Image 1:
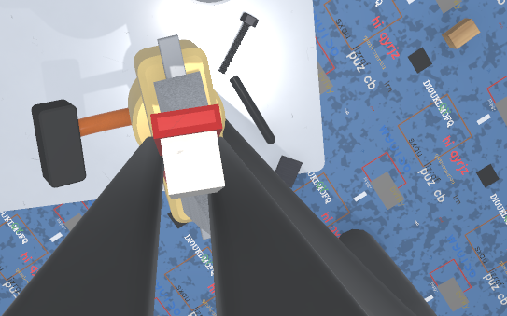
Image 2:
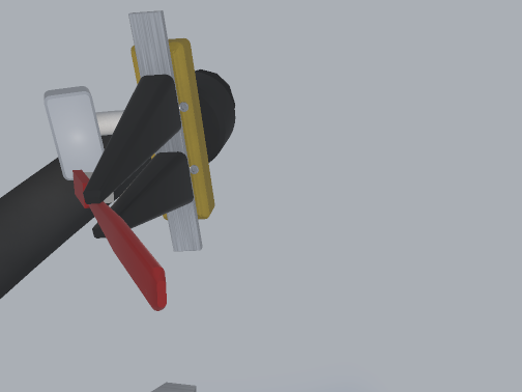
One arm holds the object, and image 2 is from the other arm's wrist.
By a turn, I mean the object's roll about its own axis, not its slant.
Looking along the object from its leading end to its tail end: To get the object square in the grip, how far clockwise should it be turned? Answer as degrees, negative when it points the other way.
-8.8
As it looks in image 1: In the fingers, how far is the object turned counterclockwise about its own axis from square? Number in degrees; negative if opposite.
8.8
